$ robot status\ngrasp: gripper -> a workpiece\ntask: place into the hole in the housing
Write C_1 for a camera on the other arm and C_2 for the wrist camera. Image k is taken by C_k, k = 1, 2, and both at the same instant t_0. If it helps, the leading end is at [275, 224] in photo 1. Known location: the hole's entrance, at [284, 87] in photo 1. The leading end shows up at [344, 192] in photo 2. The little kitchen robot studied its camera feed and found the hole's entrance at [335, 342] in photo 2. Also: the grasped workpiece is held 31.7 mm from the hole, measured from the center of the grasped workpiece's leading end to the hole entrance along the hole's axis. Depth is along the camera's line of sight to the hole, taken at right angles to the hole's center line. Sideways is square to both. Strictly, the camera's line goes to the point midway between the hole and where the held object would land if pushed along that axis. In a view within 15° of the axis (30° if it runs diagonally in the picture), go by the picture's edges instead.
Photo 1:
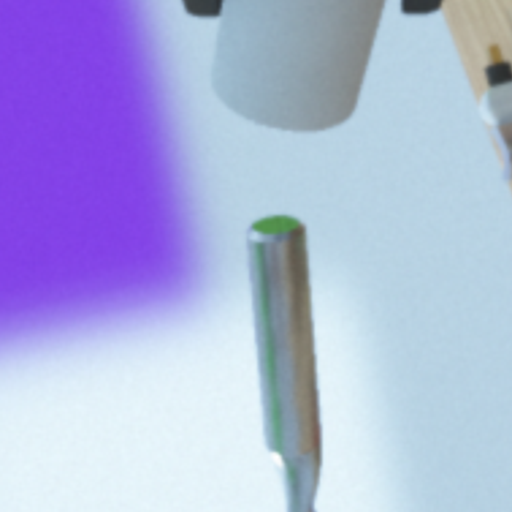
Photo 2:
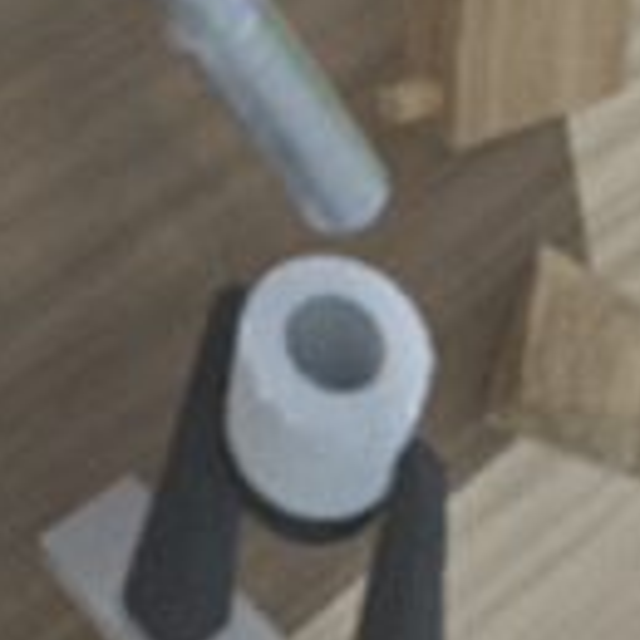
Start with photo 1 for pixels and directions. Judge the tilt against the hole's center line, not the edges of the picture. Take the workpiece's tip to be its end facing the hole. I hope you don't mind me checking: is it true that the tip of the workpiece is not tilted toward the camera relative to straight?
Yes
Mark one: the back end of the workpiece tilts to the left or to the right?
right
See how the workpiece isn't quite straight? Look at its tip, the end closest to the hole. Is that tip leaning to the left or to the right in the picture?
Left
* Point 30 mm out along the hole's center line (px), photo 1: [254, 217]
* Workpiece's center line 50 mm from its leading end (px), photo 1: [295, 465]
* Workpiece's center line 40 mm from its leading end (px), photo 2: [223, 23]
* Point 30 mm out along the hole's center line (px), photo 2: [363, 228]
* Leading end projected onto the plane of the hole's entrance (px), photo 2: [316, 314]
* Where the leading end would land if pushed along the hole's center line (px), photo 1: [308, 88]
